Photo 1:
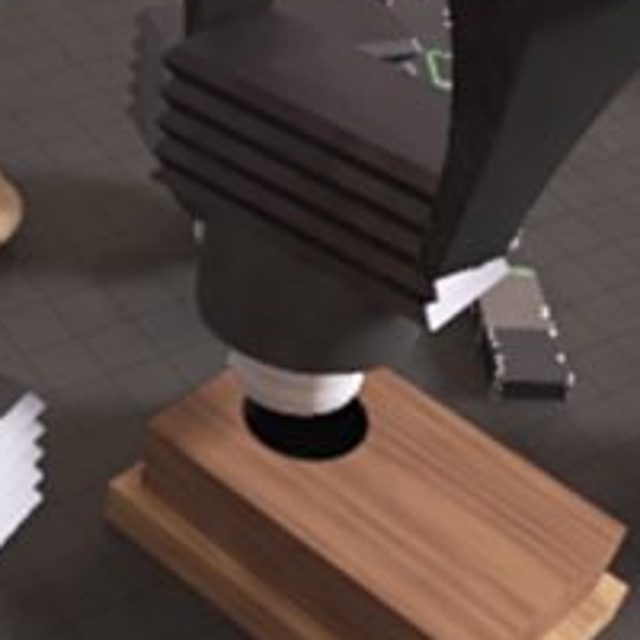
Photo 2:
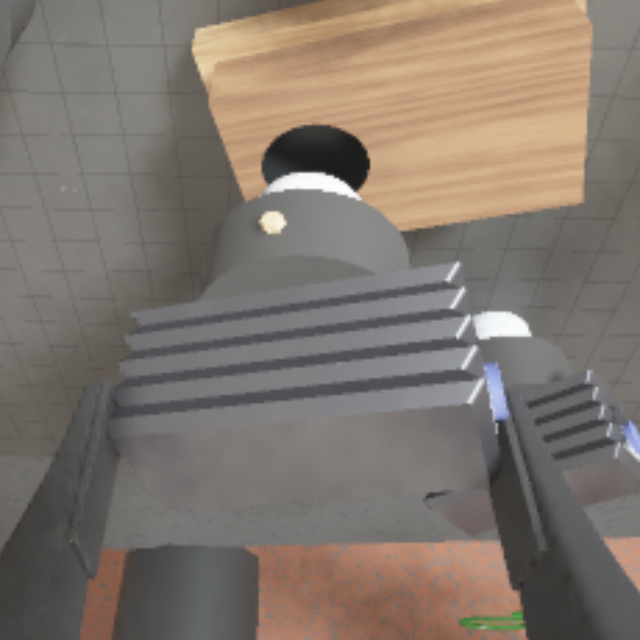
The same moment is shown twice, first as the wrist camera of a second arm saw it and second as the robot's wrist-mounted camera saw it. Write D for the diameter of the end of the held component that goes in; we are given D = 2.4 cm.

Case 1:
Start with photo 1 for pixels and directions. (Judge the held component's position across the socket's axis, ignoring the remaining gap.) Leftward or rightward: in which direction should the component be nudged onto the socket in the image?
Rightward
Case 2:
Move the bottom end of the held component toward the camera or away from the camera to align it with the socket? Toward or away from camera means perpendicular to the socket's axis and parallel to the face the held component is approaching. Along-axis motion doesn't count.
Away
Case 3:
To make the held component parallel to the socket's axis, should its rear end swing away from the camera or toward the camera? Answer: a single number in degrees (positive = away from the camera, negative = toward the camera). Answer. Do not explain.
-3
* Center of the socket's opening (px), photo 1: x=305, y=415
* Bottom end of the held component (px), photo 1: x=293, y=372
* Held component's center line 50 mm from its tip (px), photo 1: x=345, y=123
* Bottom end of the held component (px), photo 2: x=308, y=213
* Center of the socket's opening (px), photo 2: x=315, y=167
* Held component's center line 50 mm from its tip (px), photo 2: x=300, y=425
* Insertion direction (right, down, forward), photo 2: [0.04, -0.65, 0.76]
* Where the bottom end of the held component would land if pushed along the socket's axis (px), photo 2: x=307, y=180
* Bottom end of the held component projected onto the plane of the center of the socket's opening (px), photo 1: x=284, y=416
